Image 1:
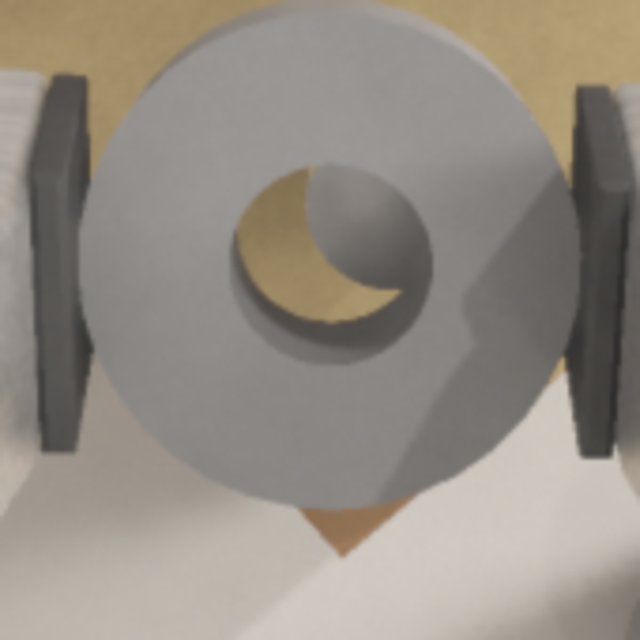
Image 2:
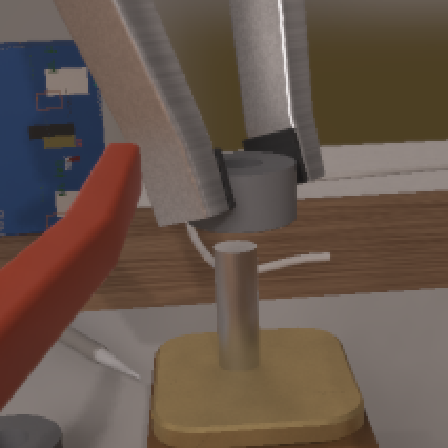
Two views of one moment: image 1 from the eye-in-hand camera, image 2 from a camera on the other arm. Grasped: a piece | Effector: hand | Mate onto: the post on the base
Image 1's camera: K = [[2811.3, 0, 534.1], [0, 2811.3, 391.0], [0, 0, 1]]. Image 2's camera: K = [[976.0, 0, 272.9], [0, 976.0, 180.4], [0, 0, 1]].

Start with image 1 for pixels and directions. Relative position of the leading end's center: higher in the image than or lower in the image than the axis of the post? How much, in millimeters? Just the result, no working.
lower, 0.6 mm
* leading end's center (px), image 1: [331, 229]
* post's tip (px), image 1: [392, 205]
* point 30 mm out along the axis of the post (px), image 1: [404, 278]
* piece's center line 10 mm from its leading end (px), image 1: [331, 253]
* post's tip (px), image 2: [235, 246]
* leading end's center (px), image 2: [241, 218]
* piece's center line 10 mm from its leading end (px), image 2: [240, 181]
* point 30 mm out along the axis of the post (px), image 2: [231, 133]
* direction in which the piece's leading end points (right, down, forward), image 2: [0.02, 0.97, 0.23]
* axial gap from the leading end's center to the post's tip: 6.6 mm
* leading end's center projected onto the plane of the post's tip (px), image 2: [242, 242]
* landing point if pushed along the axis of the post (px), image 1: [331, 214]
